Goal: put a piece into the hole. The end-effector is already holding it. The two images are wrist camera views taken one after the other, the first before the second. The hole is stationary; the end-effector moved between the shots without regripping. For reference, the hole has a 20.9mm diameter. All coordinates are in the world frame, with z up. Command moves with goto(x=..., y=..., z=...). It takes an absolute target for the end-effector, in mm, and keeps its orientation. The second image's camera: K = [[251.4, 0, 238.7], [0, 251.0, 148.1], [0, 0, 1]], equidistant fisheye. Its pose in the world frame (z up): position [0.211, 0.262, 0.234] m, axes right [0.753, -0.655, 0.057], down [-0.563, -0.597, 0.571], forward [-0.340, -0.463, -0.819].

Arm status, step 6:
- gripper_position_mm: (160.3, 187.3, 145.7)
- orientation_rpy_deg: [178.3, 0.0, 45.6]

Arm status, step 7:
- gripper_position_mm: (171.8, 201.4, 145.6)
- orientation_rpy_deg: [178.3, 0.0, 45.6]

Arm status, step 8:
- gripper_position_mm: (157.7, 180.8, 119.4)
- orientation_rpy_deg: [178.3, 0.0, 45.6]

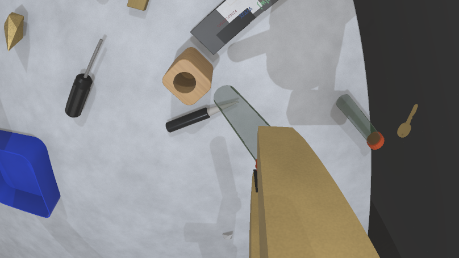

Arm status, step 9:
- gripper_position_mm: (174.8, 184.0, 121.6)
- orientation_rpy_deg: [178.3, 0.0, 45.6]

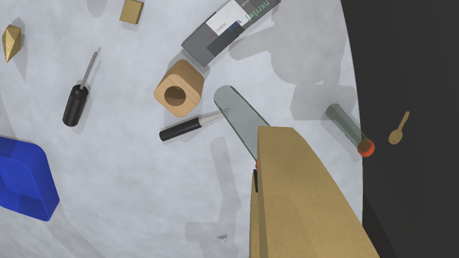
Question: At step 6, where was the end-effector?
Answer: (160.3, 187.3, 145.7)
